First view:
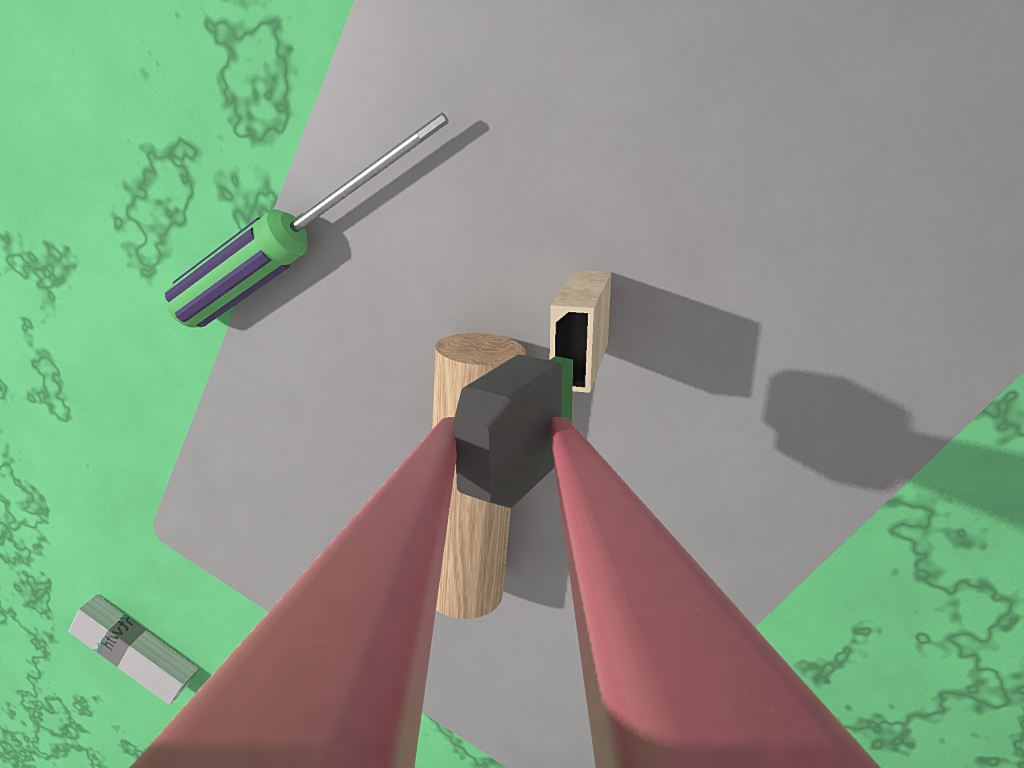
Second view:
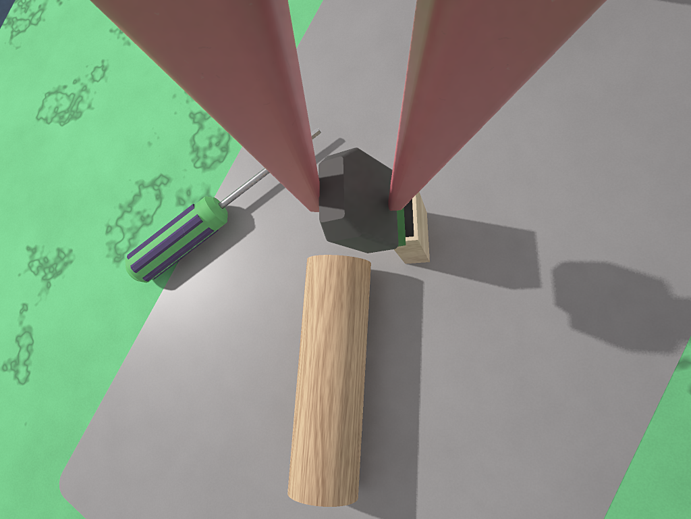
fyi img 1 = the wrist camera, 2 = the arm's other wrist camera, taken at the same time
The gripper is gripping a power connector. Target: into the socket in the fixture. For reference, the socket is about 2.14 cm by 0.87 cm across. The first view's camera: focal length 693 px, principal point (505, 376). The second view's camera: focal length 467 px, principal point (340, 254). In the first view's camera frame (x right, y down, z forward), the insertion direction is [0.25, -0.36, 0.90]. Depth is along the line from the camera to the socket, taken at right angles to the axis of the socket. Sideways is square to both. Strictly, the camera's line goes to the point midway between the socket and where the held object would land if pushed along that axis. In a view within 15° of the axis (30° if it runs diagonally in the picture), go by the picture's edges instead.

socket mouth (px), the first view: (570, 349)
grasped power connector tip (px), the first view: (557, 394)
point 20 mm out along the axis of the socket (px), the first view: (557, 376)
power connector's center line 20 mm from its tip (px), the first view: (517, 425)
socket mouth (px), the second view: (401, 211)
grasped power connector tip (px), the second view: (393, 218)
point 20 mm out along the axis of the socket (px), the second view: (392, 193)
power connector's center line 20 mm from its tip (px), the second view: (364, 204)
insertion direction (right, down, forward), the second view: [0.28, 0.21, 0.94]
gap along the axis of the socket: 14.7 mm
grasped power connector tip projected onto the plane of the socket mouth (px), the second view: (400, 229)
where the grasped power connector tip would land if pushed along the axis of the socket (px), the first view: (567, 374)

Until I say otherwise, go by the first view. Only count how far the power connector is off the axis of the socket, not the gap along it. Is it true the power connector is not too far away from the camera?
No

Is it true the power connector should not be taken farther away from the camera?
Yes

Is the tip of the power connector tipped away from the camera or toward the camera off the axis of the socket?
toward

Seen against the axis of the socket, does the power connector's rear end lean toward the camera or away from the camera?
away

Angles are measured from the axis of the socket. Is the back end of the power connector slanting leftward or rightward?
It slants leftward.

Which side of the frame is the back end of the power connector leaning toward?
Left

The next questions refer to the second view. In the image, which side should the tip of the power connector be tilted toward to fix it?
Left

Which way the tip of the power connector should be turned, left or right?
It should be turned to the left.

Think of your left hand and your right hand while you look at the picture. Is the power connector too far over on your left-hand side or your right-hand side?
It's too far over on the left-hand side.

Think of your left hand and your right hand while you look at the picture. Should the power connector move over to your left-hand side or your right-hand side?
It should move over to the right-hand side.
